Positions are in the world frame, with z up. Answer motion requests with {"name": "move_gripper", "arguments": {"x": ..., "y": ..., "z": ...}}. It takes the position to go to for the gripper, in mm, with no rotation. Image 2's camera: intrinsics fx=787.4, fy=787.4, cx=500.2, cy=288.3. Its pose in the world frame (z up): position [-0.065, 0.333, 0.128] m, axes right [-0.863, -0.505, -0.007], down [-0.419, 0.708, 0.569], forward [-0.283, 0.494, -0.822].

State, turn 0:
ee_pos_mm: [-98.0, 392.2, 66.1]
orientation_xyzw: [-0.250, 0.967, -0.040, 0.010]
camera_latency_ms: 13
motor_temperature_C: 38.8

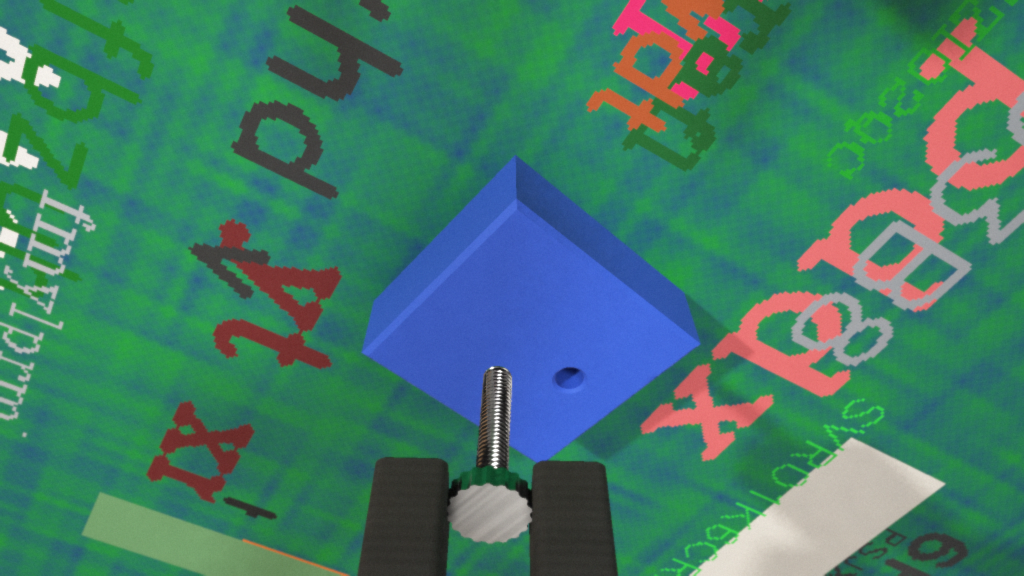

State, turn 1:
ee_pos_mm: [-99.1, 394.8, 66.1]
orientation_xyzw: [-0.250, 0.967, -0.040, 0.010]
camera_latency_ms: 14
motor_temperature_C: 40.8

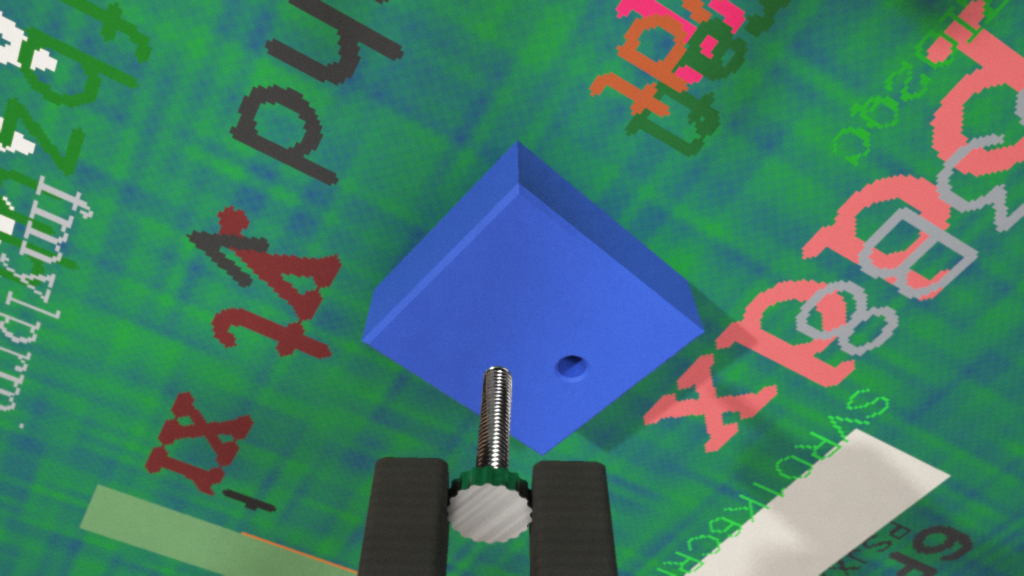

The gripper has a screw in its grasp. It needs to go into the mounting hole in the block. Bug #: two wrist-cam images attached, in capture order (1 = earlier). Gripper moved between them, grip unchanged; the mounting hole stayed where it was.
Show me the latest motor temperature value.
40.8 C

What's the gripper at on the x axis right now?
-99.1

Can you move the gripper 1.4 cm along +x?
{"name": "move_gripper", "arguments": {"x": -85.1, "y": 394.8, "z": 66.1}}

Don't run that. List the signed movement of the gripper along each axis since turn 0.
[-1.1, 2.6, 0.0]
